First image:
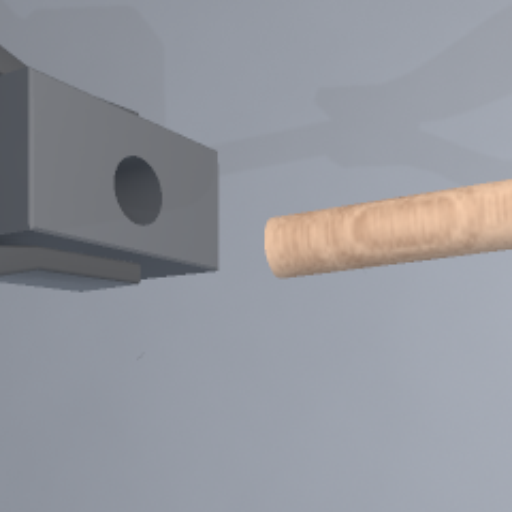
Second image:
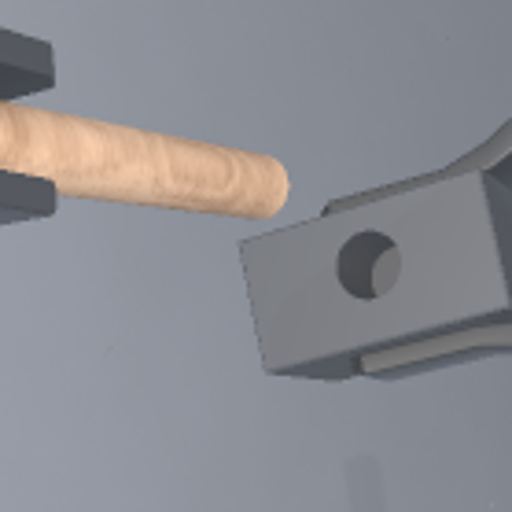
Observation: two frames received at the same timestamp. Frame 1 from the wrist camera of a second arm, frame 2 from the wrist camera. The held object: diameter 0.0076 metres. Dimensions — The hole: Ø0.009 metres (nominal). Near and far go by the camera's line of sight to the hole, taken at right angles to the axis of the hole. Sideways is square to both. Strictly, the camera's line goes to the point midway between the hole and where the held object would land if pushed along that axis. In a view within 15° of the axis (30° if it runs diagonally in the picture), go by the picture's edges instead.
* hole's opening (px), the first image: (139, 191)
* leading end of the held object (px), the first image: (277, 248)
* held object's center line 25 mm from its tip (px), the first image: (479, 219)
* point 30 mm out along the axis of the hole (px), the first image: (342, 153)
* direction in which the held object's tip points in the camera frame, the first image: [-0.93, 0.07, 0.35]
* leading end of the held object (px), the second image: (260, 187)
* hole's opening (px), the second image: (368, 265)
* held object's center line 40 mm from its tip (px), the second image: (20, 148)
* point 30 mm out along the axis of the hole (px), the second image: (271, 229)
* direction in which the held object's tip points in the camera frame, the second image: [0.47, -0.06, 0.88]
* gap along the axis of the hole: 18 mm
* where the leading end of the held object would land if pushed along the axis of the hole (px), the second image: (319, 212)
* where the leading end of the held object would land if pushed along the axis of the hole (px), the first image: (165, 261)
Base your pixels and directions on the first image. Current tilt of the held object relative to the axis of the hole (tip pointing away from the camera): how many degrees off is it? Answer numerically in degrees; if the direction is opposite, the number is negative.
-9
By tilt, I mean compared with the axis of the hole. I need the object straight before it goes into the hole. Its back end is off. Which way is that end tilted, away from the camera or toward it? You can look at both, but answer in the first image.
Away from the camera.
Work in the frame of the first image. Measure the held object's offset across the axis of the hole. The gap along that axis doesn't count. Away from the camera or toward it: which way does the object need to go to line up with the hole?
toward
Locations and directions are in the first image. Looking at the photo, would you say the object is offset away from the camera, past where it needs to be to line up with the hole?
Yes
